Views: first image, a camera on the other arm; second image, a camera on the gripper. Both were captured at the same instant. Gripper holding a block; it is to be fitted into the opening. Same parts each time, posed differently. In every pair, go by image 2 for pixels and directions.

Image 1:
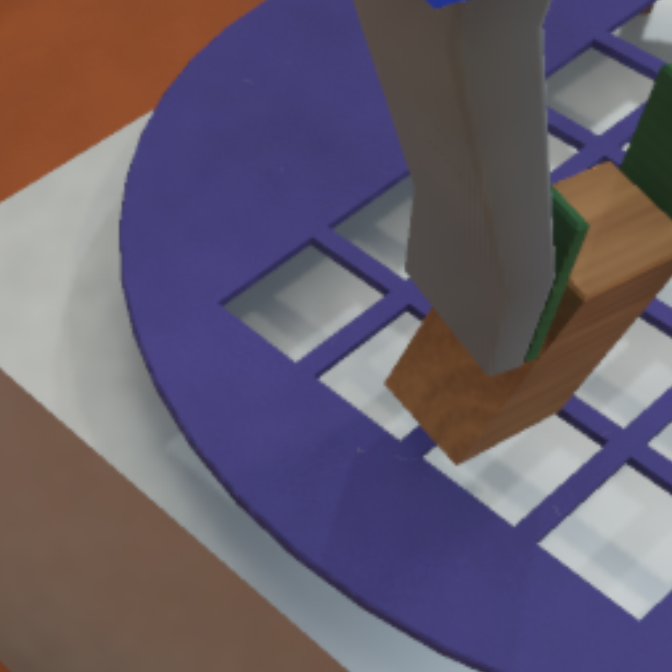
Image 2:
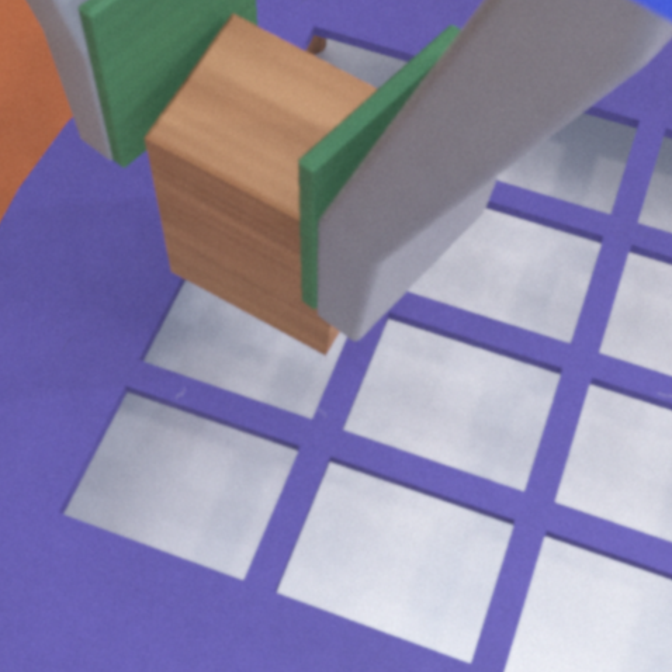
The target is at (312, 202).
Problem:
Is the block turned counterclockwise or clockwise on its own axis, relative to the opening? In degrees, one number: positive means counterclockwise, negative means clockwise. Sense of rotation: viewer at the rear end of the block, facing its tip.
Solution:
-8

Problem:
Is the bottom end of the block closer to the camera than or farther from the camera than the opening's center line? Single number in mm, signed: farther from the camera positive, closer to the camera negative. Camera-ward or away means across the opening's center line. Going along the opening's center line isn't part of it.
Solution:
-11

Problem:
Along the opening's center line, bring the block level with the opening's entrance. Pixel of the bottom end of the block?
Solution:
(282, 272)

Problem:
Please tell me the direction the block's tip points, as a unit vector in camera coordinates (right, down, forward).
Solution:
[-0.09, 0.36, 0.93]

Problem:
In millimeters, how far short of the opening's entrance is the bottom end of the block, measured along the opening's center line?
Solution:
3 mm

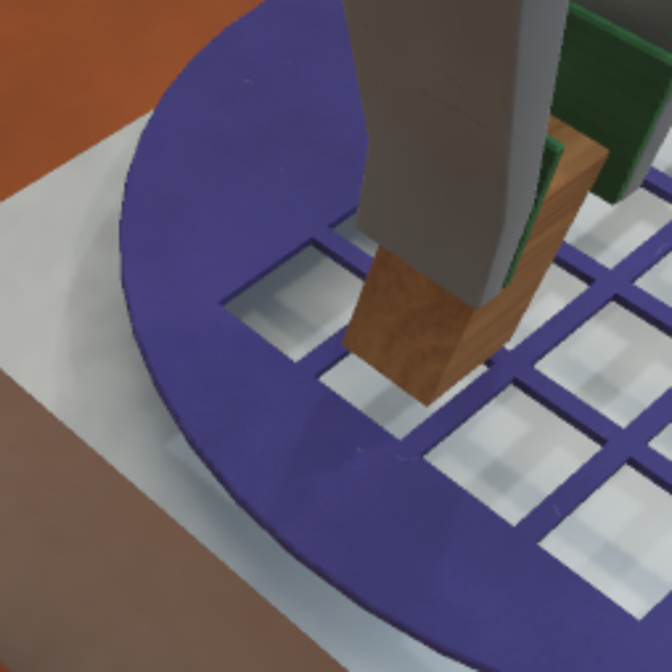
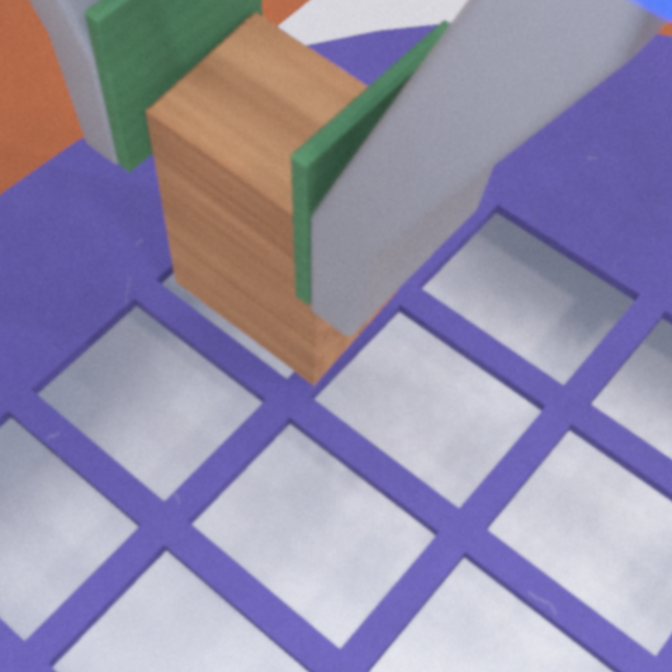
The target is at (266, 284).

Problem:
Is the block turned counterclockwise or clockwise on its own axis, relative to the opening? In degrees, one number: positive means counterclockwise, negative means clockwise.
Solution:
2

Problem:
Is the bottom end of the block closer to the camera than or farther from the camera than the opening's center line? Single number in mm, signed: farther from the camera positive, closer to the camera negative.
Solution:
-3

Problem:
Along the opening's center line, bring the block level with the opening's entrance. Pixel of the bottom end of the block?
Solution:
(288, 301)

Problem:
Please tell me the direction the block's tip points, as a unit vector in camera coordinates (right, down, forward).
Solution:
[-0.06, 0.47, 0.88]

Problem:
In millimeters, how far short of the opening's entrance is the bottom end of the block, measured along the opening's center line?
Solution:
3 mm

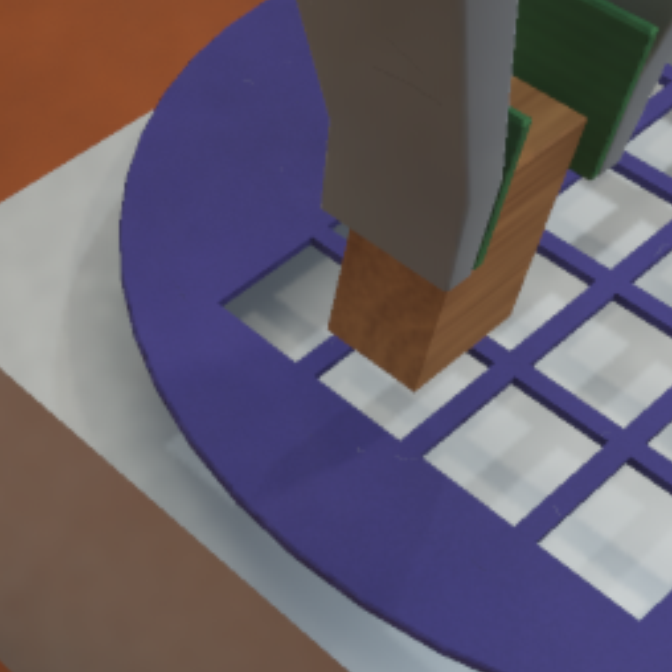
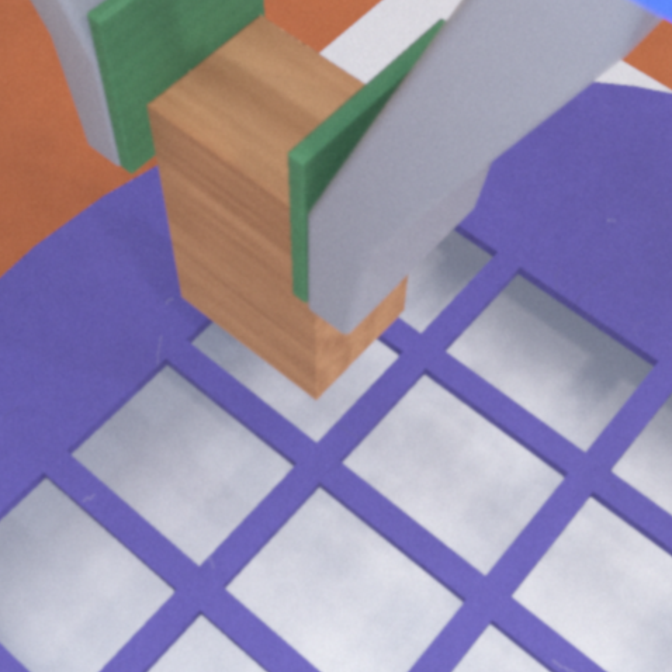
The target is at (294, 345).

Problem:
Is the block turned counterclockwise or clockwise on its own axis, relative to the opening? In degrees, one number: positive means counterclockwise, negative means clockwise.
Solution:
0

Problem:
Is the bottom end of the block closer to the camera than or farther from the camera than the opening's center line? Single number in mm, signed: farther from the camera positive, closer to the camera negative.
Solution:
0

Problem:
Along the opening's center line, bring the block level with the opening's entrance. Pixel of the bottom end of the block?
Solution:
(294, 345)

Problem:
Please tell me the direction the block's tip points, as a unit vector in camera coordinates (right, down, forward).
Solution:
[-0.04, 0.54, 0.84]

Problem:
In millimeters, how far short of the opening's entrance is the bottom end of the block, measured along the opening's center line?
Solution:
10 mm

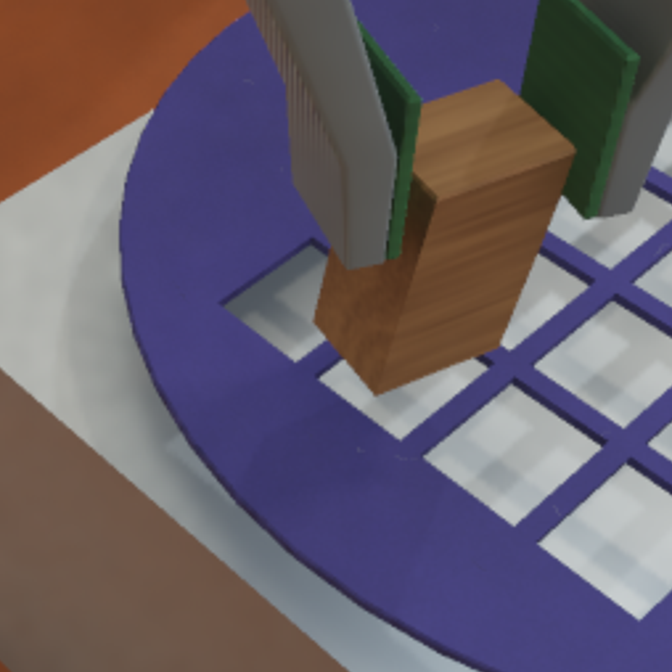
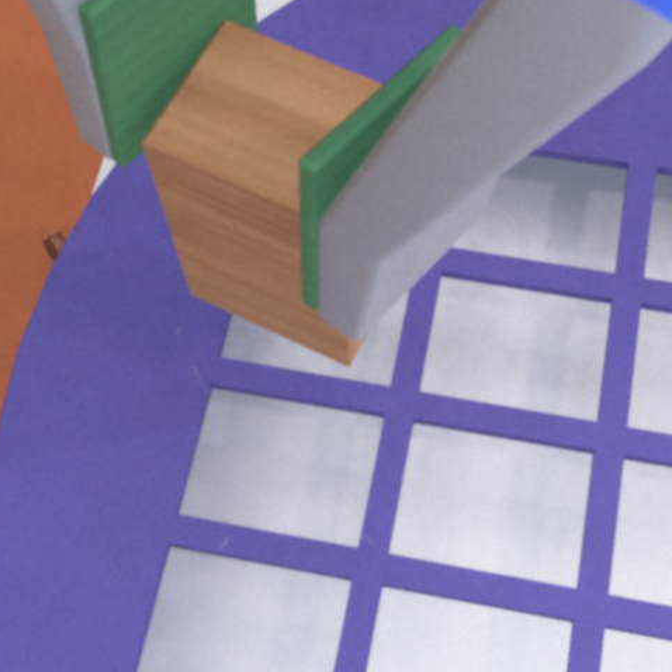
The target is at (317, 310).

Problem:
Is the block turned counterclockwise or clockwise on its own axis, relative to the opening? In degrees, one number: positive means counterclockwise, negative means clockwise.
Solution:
-15

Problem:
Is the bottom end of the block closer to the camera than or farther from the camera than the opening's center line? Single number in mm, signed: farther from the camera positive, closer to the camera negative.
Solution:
1

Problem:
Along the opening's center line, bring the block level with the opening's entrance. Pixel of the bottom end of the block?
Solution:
(305, 303)

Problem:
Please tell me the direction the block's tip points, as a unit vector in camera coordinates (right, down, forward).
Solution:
[0.00, 0.43, 0.91]

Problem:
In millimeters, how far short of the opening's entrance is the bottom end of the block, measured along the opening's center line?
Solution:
8 mm

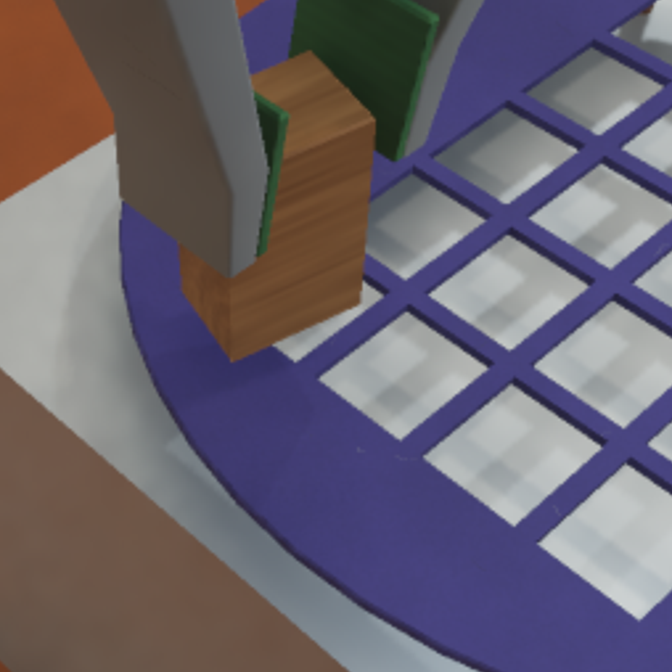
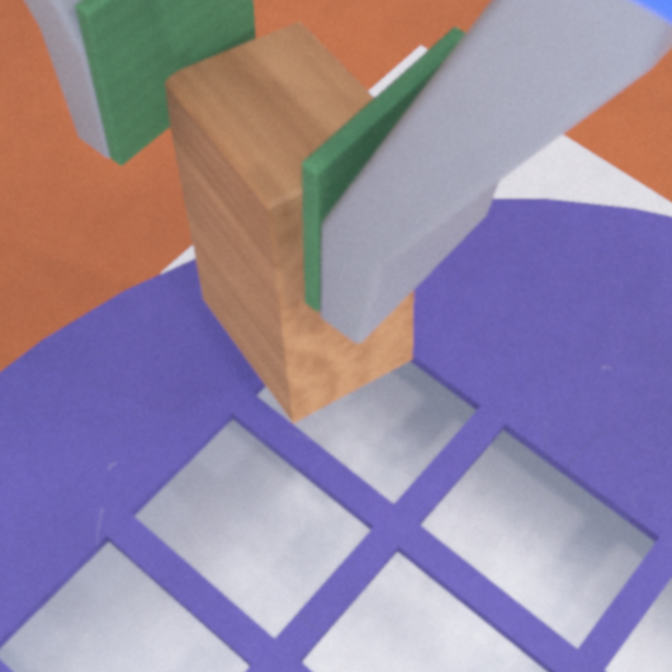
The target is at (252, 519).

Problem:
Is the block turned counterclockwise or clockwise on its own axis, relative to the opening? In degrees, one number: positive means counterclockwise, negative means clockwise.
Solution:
-17

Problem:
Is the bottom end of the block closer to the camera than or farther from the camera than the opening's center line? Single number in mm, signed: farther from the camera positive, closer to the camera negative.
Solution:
22

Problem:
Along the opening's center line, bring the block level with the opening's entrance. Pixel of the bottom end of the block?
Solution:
(306, 356)

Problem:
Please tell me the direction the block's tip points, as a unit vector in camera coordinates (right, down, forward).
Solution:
[0.01, 0.64, 0.77]

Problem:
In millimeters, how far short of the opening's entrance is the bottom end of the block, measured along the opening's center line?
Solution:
7 mm
